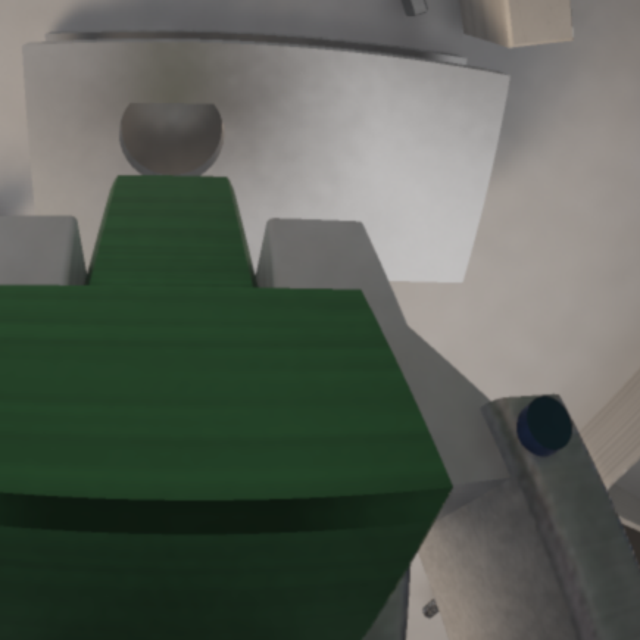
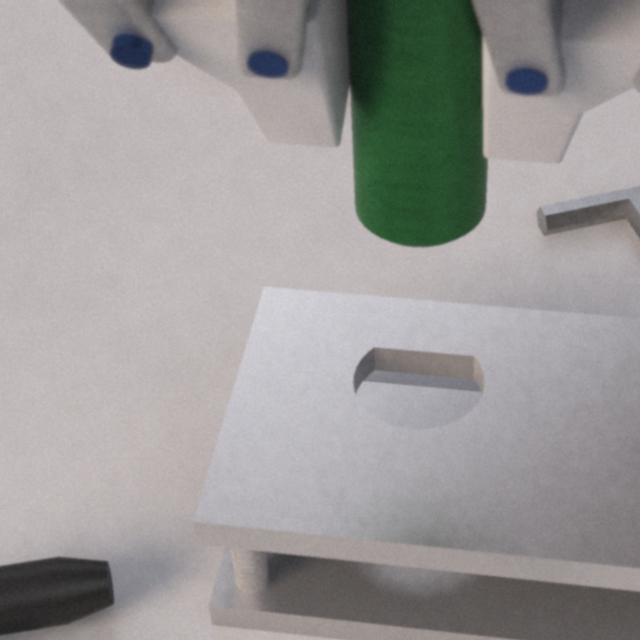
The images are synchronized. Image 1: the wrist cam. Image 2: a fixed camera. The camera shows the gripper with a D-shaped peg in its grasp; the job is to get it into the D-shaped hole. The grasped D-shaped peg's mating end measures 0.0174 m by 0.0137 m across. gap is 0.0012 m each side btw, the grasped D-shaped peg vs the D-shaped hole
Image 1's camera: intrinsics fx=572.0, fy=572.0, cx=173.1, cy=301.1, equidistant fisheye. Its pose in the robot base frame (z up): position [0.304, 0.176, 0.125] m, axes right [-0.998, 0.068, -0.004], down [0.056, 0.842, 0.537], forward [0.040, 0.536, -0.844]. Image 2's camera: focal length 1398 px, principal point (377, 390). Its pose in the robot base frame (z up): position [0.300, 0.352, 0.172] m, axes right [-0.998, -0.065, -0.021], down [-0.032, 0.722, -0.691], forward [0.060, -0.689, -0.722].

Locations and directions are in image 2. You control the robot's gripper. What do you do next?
It's lined up and straight, so guide it straight in.
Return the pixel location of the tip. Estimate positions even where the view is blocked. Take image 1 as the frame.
(172, 206)
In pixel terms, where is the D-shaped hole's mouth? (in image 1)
(171, 134)
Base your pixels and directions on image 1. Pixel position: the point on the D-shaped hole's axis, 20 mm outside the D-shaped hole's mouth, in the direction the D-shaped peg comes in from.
(170, 169)
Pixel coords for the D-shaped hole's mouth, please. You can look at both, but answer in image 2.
(418, 380)
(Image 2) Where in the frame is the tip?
(420, 210)
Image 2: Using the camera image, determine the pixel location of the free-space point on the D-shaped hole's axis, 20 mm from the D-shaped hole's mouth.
(418, 281)
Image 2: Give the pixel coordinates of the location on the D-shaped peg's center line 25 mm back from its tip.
(420, 48)
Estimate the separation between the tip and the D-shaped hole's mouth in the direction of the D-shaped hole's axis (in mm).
33.2 mm
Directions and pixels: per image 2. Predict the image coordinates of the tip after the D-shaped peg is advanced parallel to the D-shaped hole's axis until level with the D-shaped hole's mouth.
(420, 384)
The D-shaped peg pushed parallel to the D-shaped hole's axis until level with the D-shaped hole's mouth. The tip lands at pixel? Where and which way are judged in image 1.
(173, 138)
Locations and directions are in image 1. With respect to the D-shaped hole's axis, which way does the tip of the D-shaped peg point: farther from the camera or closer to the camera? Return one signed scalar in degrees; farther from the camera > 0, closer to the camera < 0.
0
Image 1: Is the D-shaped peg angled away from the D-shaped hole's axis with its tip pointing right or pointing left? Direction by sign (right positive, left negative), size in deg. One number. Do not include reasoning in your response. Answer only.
0
